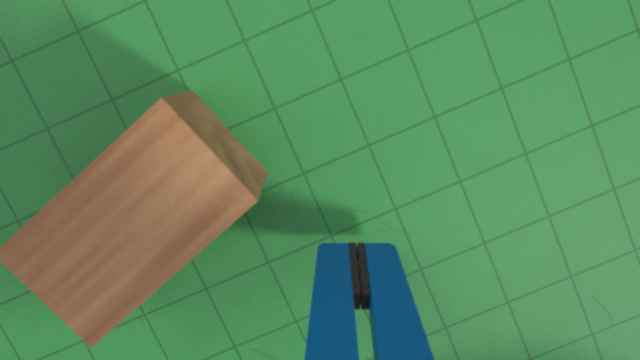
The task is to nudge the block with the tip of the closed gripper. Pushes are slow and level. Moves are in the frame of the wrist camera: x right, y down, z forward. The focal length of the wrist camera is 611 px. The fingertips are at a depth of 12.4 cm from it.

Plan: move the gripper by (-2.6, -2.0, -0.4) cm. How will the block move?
It slides, and turns counterclockwise by about 30° (seen from above).

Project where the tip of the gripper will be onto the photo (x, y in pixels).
(222, 152)

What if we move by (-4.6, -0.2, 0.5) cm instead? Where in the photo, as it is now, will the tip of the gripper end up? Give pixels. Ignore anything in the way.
(138, 236)
